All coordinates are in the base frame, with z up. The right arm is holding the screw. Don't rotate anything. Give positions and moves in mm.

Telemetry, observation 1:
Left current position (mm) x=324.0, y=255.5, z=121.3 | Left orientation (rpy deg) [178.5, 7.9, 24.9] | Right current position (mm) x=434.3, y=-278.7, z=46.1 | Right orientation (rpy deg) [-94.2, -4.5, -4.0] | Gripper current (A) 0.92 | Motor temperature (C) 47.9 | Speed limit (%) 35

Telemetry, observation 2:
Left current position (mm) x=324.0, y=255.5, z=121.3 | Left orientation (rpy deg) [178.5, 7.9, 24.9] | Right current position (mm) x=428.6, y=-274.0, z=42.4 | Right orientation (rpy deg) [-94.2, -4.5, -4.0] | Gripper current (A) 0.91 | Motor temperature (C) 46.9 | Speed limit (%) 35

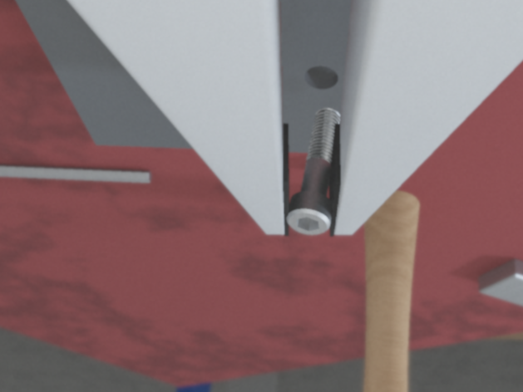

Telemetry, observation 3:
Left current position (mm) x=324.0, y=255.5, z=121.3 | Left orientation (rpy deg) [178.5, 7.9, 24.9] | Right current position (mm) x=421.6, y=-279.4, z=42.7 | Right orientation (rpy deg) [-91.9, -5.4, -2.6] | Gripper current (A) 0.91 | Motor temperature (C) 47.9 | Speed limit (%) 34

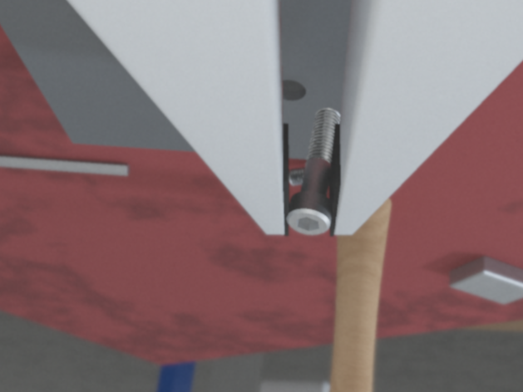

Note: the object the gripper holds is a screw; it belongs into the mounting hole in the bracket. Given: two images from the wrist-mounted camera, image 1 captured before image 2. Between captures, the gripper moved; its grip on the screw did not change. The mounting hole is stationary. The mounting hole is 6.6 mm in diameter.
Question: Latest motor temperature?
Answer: 47.9 C
